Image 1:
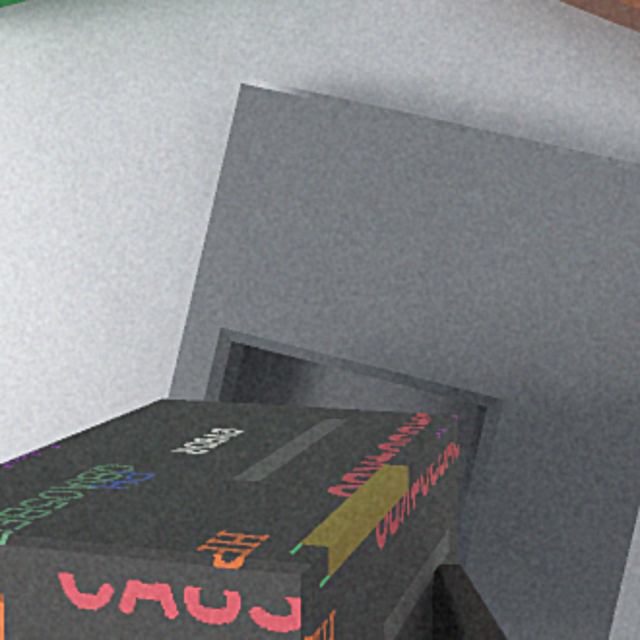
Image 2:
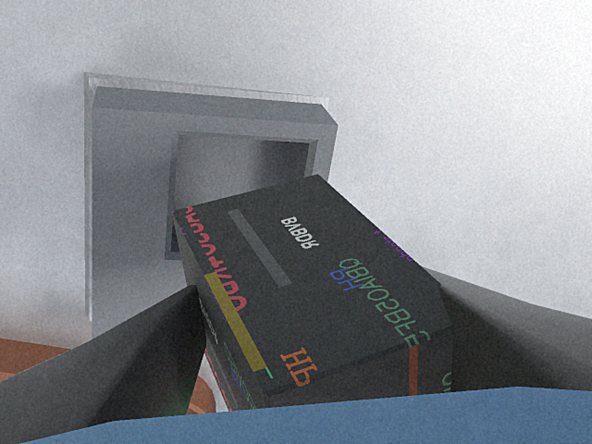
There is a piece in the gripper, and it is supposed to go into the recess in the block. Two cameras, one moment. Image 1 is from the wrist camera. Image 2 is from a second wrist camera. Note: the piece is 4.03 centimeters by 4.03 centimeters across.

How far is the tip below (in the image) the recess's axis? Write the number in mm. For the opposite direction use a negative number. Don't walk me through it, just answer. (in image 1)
-0.2
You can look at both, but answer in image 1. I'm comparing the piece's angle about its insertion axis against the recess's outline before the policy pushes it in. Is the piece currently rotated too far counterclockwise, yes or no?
Yes.
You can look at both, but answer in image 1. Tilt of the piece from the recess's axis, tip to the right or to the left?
Right
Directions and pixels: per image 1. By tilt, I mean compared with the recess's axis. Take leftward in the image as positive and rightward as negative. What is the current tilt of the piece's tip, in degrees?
-10°
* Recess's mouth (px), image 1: [326, 503]
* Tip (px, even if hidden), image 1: [306, 559]
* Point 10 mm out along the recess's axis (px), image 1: [321, 518]
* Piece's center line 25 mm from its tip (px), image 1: [246, 618]
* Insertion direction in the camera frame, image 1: [0.17, 0.04, 0.98]
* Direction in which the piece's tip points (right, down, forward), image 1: [0.34, 0.02, 0.94]
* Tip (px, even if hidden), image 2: [255, 255]
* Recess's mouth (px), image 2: [239, 201]
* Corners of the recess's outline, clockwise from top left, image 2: [178, 137], [311, 145], [292, 257], [170, 254]
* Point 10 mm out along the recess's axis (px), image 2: [243, 215]
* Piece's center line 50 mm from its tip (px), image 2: [332, 368]
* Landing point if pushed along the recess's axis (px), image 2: [239, 201]
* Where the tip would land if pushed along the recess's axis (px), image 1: [326, 501]
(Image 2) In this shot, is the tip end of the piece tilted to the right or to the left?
It's tilted to the left.
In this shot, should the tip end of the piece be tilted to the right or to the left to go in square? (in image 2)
It should be tilted to the right.
